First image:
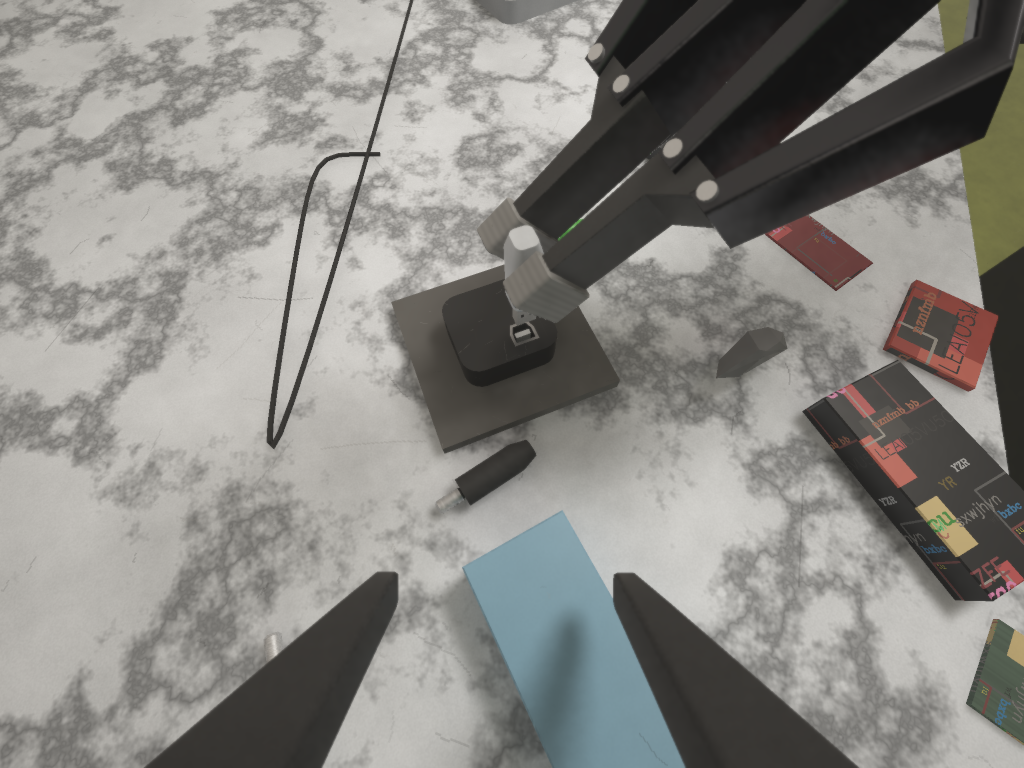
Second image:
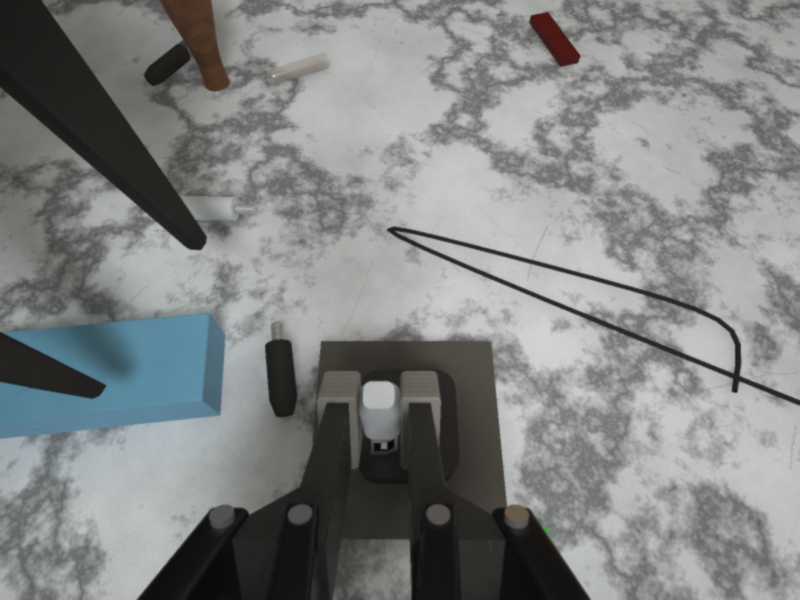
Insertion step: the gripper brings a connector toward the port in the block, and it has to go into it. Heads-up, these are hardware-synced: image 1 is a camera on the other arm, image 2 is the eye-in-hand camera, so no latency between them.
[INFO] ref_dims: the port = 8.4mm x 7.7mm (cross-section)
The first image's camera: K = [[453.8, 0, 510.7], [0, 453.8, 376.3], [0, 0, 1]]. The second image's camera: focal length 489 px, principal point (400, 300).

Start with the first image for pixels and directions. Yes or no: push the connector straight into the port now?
Yes. It's lined up and straight, so slide it straight in.

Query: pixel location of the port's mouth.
(522, 332)

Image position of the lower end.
(522, 315)

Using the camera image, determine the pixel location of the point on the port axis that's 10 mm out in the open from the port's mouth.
(522, 319)

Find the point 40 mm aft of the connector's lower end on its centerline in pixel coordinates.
(523, 244)

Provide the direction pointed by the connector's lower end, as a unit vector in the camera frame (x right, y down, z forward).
[0.02, 0.42, 0.91]

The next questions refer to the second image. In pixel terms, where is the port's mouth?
(384, 439)

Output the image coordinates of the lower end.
(383, 431)

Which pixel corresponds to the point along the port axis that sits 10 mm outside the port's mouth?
(383, 433)

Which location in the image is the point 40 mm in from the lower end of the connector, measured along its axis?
(379, 398)

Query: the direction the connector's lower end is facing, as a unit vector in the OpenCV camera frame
[0.00, 0.47, 0.88]

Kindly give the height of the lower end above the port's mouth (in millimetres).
13.0 mm

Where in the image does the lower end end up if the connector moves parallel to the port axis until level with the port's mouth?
(384, 439)

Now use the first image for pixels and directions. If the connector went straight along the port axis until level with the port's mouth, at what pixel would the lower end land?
(522, 332)
